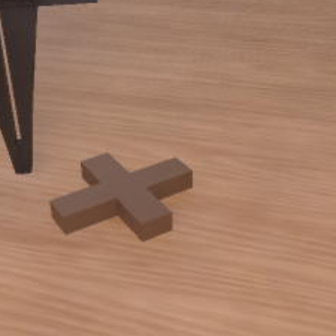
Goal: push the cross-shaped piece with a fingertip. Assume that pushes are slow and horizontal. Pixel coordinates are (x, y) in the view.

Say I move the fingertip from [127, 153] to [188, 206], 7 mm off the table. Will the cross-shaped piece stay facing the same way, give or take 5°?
No.
